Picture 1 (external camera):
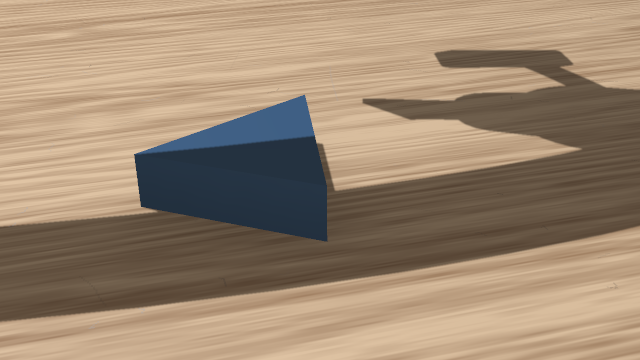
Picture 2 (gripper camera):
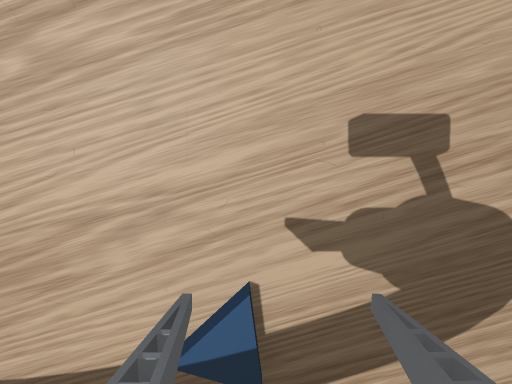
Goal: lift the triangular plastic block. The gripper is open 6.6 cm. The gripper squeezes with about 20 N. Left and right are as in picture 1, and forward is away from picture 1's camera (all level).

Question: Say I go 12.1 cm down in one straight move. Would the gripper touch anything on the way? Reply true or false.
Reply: false
